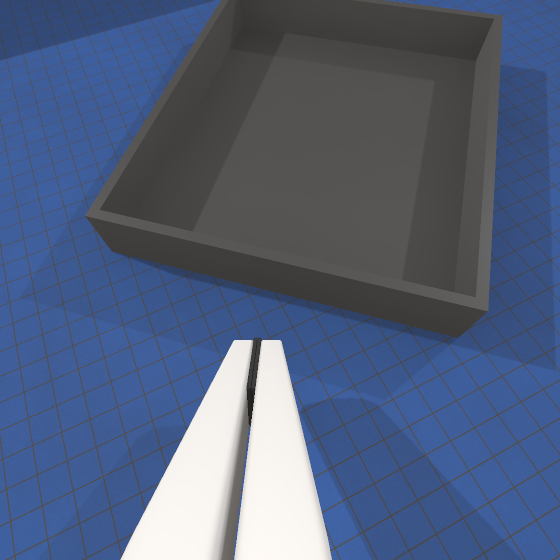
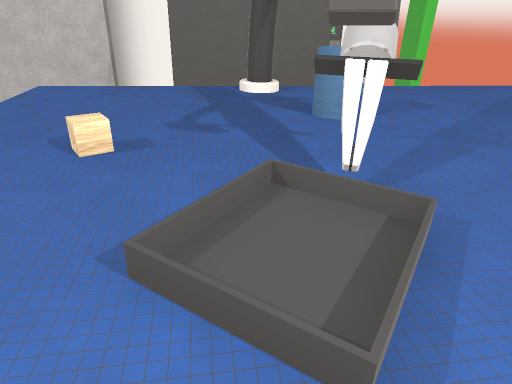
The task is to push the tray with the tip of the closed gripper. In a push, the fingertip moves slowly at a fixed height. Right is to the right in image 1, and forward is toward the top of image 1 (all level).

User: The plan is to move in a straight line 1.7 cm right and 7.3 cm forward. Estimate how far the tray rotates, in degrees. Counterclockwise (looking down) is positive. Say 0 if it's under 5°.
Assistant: 0
